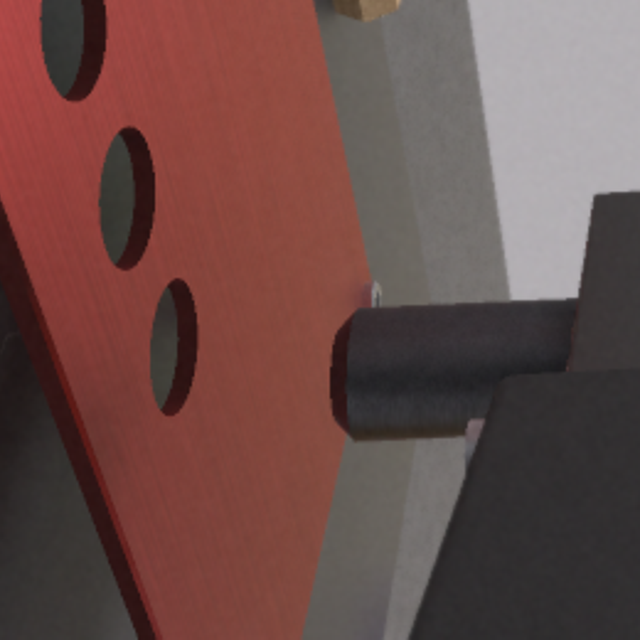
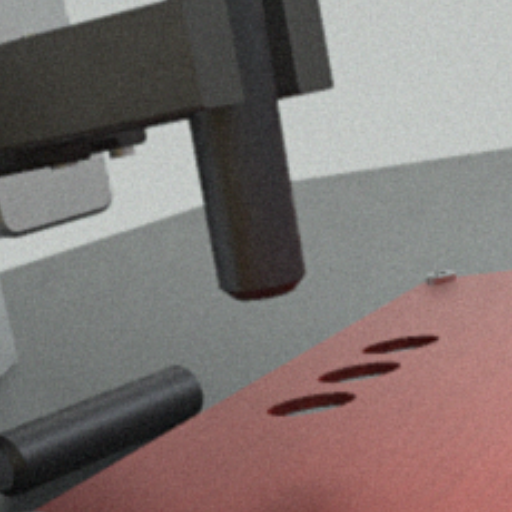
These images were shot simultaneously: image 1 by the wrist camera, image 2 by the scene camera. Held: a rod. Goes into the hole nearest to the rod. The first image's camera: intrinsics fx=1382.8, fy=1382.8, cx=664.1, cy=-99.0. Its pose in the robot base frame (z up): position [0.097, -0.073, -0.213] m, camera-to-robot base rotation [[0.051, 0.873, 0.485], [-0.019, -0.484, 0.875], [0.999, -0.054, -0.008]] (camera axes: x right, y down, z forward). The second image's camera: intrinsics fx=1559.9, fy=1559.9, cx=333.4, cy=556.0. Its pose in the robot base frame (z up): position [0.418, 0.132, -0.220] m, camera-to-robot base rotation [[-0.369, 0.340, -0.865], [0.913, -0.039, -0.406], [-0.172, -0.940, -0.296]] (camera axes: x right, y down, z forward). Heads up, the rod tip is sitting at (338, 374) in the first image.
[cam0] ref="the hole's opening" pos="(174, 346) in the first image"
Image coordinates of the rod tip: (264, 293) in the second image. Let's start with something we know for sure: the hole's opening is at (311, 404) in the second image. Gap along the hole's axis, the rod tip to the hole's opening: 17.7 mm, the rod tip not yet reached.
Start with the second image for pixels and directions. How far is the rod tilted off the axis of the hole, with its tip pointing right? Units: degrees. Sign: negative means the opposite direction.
-0.8

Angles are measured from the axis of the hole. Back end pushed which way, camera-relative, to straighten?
Away from the camera.

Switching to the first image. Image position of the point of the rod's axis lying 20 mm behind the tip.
(532, 365)

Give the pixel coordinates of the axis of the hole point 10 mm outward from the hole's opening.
(269, 341)

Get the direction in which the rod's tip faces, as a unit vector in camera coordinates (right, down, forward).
[-1.00, 0.03, -0.05]

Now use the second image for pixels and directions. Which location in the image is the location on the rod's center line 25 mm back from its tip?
(235, 122)

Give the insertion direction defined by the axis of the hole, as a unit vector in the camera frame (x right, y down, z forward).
[0.17, 0.94, 0.30]

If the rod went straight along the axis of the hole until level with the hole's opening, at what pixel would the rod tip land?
(286, 408)

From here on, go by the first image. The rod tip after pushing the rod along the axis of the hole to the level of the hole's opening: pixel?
(167, 383)

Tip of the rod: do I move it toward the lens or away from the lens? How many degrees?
Away from the lens, 3.4°
